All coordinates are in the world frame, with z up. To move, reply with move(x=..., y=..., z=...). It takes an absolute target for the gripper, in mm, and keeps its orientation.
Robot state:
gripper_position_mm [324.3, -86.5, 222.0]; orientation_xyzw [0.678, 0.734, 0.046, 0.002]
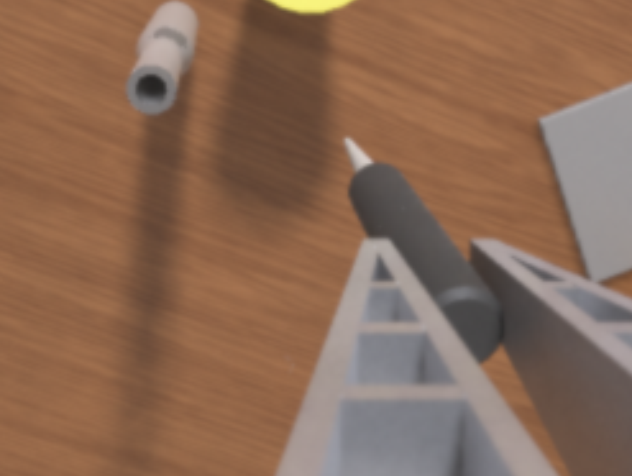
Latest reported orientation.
[0.678, 0.734, 0.046, 0.002]

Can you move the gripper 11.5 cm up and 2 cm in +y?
move(x=324.3, y=-66.5, z=337.0)
